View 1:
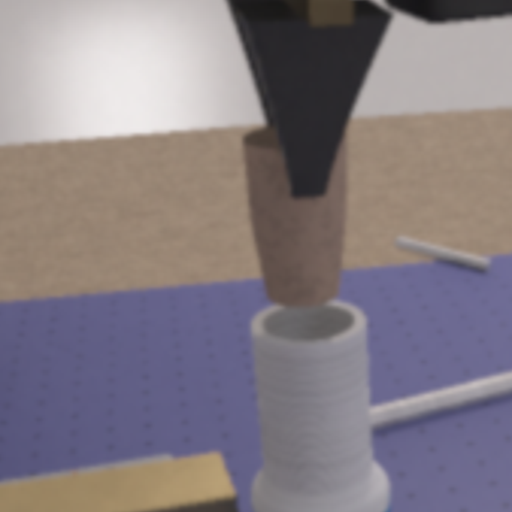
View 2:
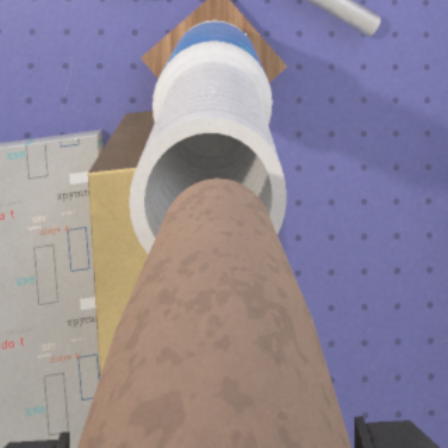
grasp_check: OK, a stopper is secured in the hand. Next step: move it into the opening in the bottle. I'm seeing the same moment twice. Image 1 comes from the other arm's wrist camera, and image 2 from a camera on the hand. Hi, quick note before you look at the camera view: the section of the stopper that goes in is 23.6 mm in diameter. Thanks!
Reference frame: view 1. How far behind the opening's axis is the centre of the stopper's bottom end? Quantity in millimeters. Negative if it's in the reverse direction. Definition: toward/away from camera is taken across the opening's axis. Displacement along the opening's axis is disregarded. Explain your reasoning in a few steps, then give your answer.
View 1: tip at [302, 293], opening at [308, 321]
View 2: tip at [216, 236], opening at [208, 198]
Let g be the gap along the axis, d the offset away from view 1's camera, and s the offset to the right in view 1
s ≈ -1.0 mm
In view 1 it looks 7.0 mm out along the axis: 0.92 g + 0.39 d = 7.0
In view 2 it looks 1.6 mm across the axis (right is positive): -1.0 d + 0.09 s = 1.6
Solving: g = 8.3 mm, d = -1.7 mm
Final answer: -1.7
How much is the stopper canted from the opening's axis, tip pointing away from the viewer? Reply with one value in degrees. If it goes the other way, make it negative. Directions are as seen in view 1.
0
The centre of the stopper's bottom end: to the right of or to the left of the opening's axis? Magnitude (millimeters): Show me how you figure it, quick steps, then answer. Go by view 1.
Tip at [302, 293], opening at [308, 321]
Gap along the axis ≈ 8.3 mm
Pushed straight in, it lands at [304, 324]
Its miss has a component of 3.8 px to the left
Scale that way ≈ 3.95 px/mm
Offset = 3.8 / 3.95 = 1.0 mm
Final answer: 1.0 mm left
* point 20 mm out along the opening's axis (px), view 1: [304, 246]
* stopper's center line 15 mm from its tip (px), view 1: [299, 236]
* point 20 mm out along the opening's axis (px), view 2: [204, 288]
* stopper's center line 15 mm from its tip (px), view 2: [215, 320]
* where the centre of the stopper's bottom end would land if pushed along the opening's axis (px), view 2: [216, 204]
